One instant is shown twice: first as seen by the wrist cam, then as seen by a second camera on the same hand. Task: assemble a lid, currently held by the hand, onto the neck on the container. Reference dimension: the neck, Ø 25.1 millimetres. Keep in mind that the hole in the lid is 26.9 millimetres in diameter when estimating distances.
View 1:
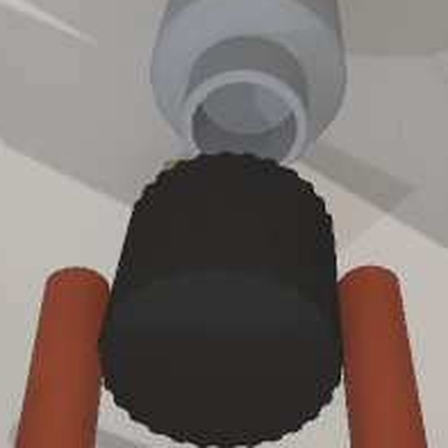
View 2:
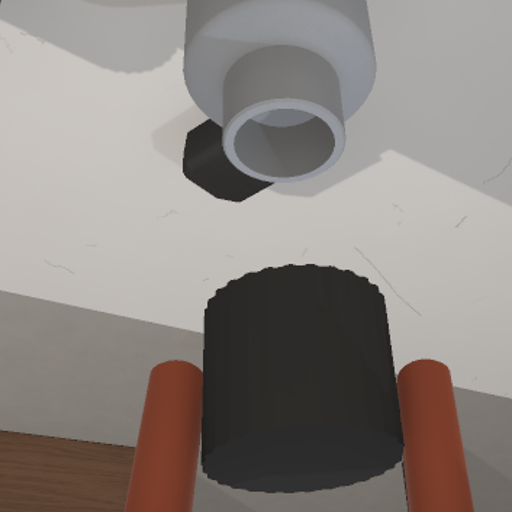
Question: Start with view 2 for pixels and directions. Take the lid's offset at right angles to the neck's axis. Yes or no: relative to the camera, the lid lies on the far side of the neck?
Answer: Yes
